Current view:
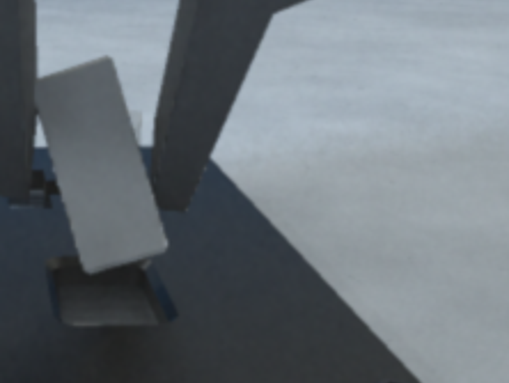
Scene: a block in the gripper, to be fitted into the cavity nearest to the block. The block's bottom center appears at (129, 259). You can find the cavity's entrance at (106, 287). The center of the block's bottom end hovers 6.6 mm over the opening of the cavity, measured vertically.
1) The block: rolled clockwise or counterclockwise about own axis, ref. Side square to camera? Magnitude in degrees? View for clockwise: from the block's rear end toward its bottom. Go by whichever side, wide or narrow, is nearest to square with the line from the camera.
Clockwise, 3°
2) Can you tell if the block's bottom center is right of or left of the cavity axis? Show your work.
Bottom at (129, 259), cavity at (106, 287)
Gap along the axis ≈ 6.6 mm
Pushed straight in, it lands at (127, 297)
Its miss has a component of 21.0 px right
Scale that way ≈ 6.09 px/mm
Offset = 21.0 / 6.09 = 3.4 mm
=> Right
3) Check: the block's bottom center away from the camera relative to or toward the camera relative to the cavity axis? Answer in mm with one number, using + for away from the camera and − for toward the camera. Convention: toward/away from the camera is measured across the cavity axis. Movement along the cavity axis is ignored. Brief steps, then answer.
Bottom at (129, 259), cavity at (106, 287)
Gap along the axis ≈ 6.6 mm
Pushed straight in, it lands at (127, 297)
Its miss has a component of 9.5 px toward the camera
Scale that way ≈ 2.43 px/mm
Offset = 9.5 / 2.43 = 3.9 mm
=> -3.9
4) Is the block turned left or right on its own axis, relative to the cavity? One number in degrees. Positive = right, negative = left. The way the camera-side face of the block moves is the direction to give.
-9
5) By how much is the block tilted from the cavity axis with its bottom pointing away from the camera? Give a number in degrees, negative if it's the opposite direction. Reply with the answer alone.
-20
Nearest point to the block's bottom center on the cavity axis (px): (108, 250)
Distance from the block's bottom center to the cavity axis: 5.2 mm
